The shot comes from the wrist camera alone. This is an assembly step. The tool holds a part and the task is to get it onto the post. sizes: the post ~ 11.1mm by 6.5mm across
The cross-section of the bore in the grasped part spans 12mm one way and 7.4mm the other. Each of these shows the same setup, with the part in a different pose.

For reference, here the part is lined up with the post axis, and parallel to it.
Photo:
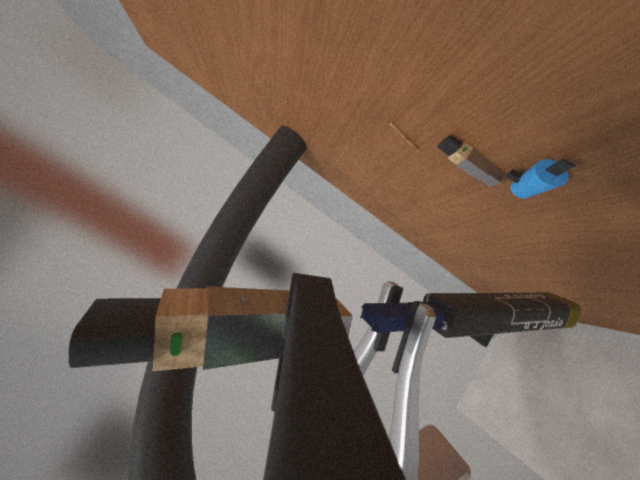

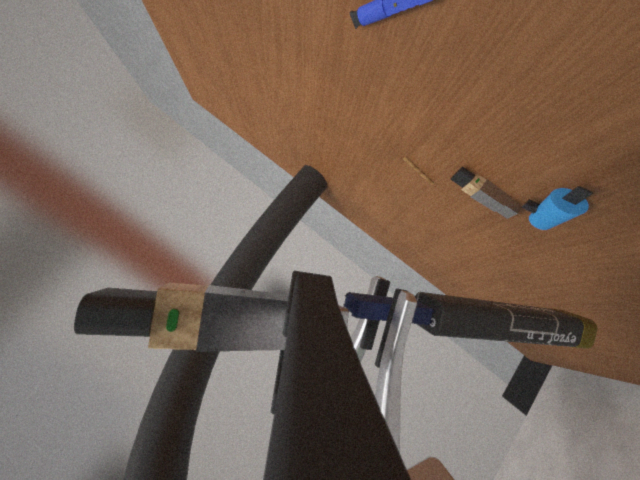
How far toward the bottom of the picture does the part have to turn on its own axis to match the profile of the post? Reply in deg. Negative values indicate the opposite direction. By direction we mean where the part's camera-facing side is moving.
+10
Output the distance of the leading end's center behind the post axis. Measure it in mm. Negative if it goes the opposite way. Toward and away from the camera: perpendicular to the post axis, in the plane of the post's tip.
-2
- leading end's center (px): (338, 322)
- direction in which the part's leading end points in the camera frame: [0.95, 0.14, 0.28]

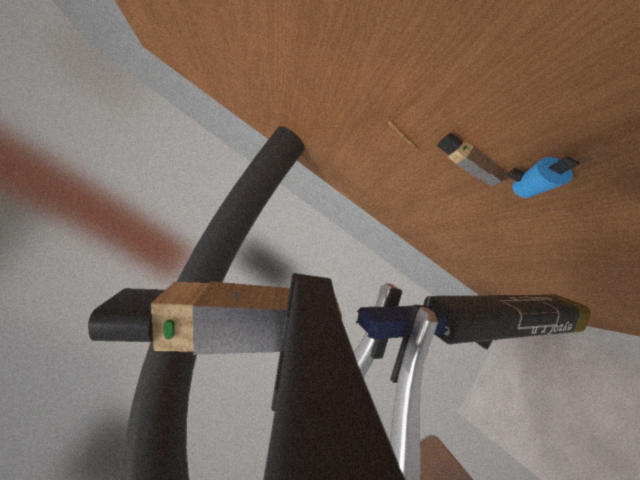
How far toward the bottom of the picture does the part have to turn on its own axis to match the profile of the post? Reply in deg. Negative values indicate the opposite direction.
-1
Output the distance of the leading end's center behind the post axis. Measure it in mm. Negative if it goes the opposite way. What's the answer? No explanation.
+3
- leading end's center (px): (337, 319)
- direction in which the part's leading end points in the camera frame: [1.00, 0.05, 0.08]

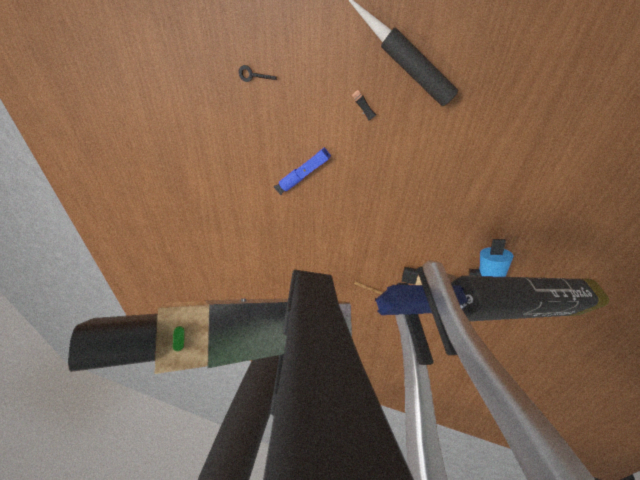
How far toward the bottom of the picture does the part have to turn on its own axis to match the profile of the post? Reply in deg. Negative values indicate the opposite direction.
-27
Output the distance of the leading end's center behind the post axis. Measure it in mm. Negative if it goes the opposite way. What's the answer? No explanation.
+13
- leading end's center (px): (339, 317)
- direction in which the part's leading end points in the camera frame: [0.91, 0.04, 0.41]

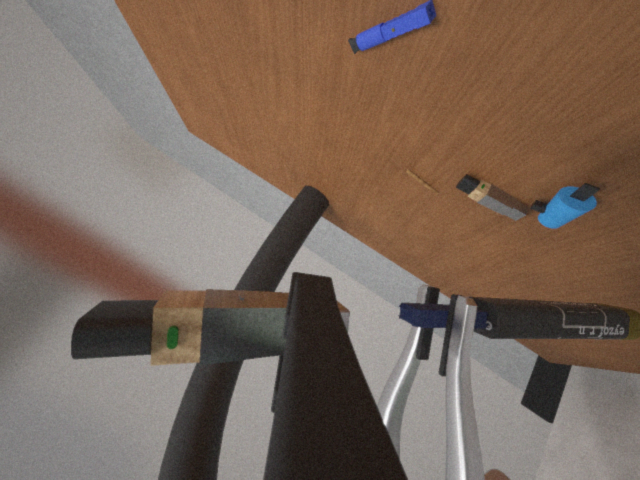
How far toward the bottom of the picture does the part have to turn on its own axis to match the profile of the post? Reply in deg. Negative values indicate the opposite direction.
-4
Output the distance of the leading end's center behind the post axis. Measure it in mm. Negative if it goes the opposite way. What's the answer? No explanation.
+3
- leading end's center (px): (339, 319)
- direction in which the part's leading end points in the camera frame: [0.95, 0.06, 0.31]

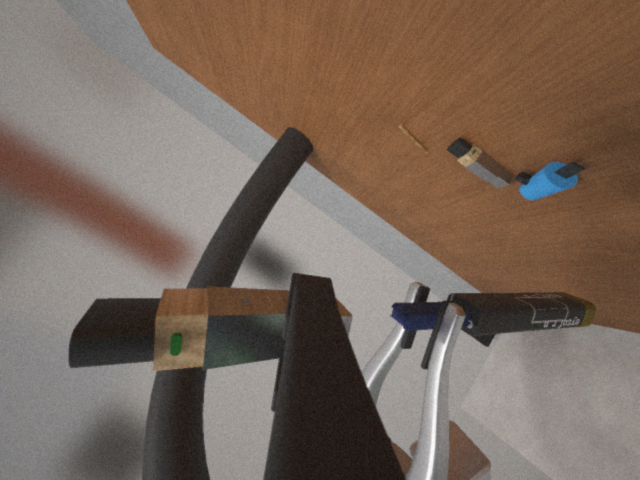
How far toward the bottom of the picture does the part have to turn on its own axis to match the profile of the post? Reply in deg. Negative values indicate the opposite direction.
0
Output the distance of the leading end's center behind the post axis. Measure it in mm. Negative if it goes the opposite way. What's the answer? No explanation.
0
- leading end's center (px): (339, 318)
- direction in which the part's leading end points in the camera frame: [0.92, 0.08, 0.38]

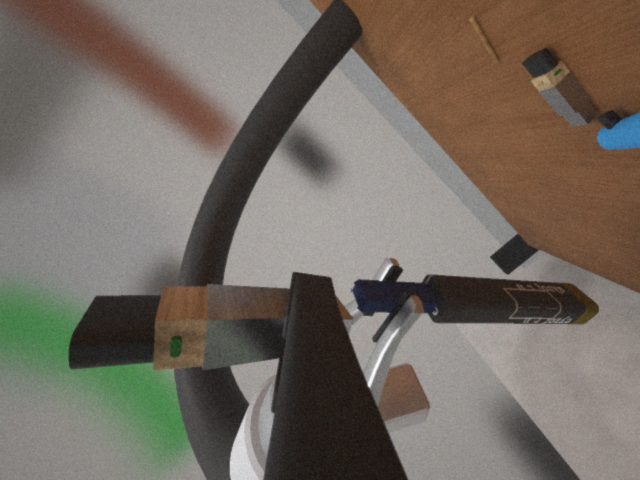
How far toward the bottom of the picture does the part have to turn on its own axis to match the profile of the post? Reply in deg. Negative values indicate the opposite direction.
+17
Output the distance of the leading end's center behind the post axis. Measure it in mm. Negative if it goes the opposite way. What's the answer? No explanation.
-2
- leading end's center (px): (339, 318)
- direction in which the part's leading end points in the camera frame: [0.92, 0.08, 0.38]

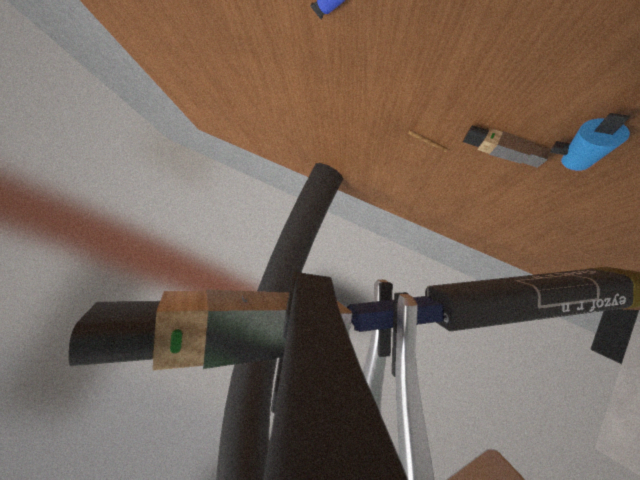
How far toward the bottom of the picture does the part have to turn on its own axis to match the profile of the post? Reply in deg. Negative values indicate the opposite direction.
-3
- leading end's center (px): (339, 319)
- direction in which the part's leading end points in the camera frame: [0.92, 0.08, 0.38]
